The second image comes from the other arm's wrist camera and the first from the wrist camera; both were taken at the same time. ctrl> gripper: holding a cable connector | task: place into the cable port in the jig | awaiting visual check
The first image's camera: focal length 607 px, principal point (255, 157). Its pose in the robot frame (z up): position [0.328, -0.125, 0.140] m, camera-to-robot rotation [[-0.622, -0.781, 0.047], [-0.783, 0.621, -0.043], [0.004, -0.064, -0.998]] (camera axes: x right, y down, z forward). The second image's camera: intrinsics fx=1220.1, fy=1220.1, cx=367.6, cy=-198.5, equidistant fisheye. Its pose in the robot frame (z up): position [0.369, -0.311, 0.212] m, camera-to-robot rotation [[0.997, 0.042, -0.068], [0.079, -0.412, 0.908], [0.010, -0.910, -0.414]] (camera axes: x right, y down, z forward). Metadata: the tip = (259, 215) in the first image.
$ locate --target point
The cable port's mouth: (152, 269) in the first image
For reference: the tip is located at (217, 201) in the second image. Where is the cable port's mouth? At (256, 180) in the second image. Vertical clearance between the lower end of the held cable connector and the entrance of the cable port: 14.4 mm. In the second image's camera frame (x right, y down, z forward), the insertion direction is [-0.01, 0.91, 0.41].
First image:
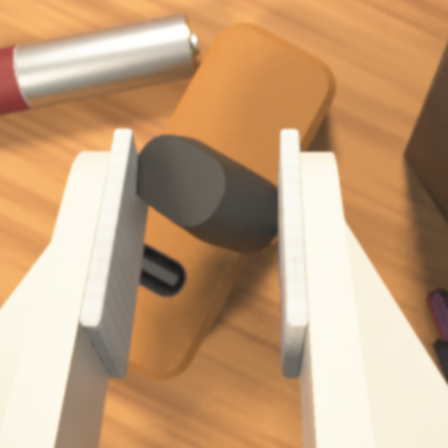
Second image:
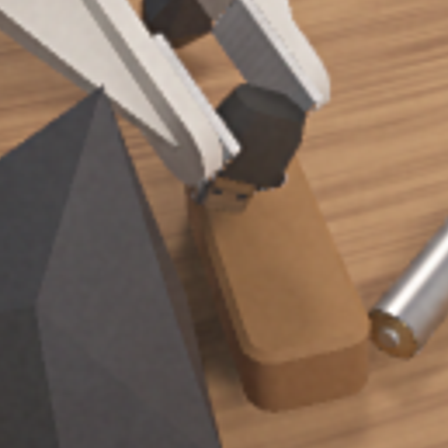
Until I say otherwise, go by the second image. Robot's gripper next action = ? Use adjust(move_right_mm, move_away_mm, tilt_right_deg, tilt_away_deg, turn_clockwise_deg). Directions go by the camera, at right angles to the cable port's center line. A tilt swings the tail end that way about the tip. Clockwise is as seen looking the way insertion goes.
adjust(9.1, 21.8, -28, -7, -2)
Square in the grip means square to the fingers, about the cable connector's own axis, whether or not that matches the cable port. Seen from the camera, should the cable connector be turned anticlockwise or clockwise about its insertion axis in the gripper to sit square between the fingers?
Anticlockwise
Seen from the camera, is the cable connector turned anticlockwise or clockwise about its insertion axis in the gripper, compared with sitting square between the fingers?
Clockwise
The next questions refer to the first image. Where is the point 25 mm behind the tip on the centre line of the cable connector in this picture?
(184, 182)
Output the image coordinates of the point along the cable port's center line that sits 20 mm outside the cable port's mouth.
(132, 284)
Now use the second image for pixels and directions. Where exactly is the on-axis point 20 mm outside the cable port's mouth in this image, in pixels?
(253, 114)
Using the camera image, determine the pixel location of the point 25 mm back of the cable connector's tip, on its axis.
(267, 110)
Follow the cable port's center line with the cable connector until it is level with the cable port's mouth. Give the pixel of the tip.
(221, 248)
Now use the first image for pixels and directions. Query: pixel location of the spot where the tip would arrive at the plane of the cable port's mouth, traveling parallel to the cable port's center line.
(258, 213)
